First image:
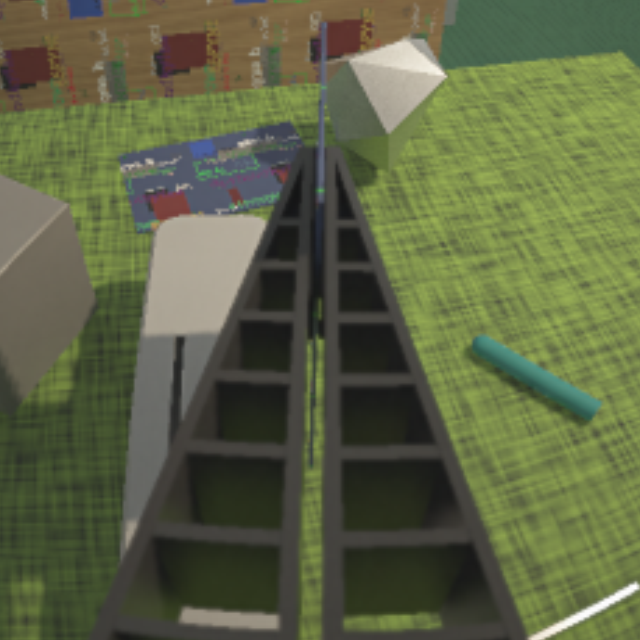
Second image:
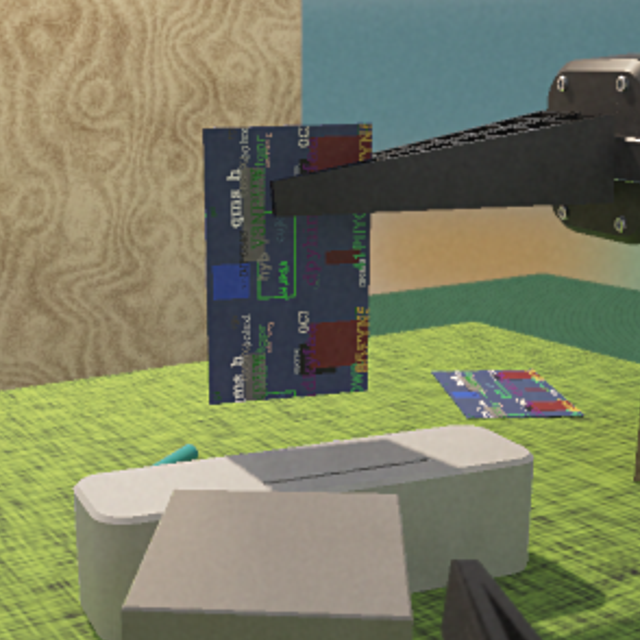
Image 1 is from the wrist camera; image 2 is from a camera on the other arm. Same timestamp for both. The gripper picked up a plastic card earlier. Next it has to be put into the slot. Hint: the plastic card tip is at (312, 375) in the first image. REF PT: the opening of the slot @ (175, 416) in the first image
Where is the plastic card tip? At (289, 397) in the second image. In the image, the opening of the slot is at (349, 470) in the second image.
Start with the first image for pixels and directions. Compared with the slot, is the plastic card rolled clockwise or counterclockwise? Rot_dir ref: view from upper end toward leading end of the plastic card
Clockwise
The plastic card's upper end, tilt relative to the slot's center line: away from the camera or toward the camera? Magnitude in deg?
0 degrees
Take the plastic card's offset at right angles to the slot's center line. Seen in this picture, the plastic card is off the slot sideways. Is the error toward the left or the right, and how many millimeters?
Toward the right, 36.6 mm
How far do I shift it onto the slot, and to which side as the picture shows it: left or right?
36.6 mm to the left
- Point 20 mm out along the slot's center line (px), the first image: (164, 377)
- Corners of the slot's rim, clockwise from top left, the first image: (175, 335), (184, 335), (176, 510), (165, 510)
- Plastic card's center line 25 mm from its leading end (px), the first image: (314, 316)
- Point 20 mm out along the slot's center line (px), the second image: (350, 406)
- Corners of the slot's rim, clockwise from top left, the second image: (262, 481), (428, 457), (432, 459), (265, 484)
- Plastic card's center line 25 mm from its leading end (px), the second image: (289, 322)
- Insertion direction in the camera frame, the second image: [0.02, 0.96, 0.29]
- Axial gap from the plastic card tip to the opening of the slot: 13.8 mm
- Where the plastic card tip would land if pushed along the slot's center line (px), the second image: (289, 438)
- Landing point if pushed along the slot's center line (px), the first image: (311, 402)
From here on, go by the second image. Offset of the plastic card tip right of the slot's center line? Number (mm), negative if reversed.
-18.9
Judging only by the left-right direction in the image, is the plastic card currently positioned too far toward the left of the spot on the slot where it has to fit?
Yes
